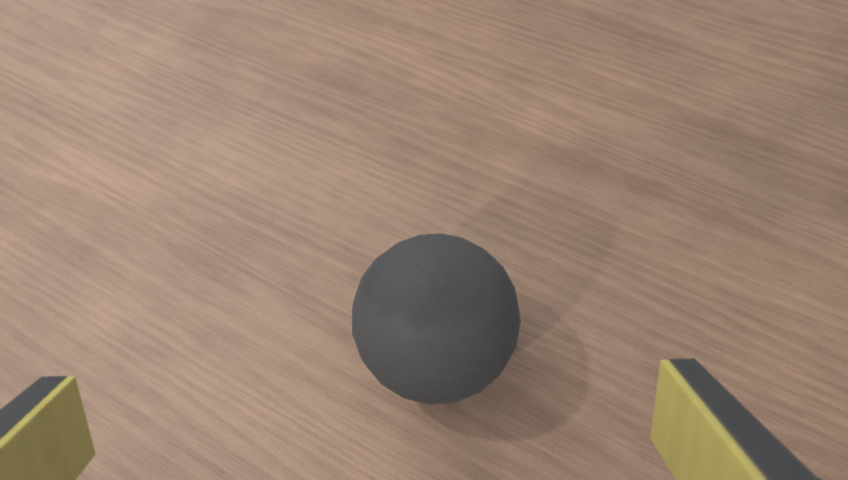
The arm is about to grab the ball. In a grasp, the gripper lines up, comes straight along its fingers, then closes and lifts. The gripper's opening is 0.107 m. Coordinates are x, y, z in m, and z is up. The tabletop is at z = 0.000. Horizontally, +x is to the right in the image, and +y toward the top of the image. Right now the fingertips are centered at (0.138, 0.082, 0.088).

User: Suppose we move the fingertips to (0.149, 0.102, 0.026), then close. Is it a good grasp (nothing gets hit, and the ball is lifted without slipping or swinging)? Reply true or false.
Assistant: false

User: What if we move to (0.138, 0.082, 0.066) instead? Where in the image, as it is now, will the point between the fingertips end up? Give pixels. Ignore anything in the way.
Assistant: (380, 433)

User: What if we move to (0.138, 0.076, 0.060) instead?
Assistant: (381, 467)
